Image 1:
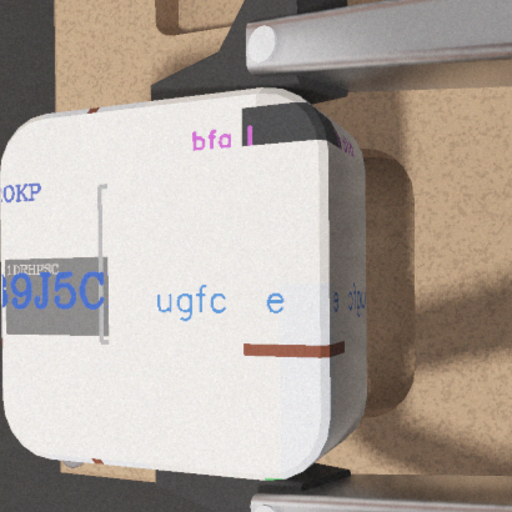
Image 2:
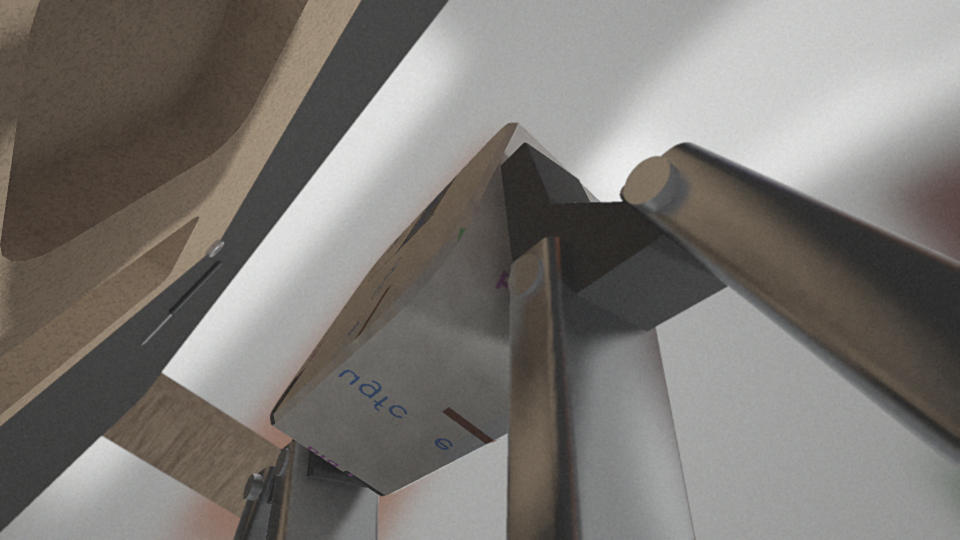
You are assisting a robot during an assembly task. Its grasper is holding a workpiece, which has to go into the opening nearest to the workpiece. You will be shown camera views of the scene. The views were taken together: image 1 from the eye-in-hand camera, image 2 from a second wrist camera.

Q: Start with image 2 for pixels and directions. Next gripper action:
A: It's lined up and straight, so push it straight in.
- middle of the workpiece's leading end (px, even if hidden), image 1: [212, 285]
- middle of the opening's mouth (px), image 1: [282, 284]
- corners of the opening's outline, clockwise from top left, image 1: [165, 164], [413, 143], [415, 421], [168, 406]
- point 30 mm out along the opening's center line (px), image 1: [229, 284]
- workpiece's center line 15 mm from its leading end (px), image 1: [171, 285]
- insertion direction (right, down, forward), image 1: [0.42, -0.02, 0.91]
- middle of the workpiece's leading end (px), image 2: [394, 260]
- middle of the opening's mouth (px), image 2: [187, 85]
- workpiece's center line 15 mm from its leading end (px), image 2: [461, 314]
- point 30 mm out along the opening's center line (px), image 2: [345, 214]
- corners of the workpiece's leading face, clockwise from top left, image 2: [517, 111], [434, 266], [256, 430], [377, 258]
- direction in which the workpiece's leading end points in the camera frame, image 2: [-0.74, -0.63, -0.24]
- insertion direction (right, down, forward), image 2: [-0.74, -0.63, -0.24]
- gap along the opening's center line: 41 mm
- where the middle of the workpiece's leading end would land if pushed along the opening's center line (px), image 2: [180, 88]
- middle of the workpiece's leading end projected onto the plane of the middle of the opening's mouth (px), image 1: [289, 284]
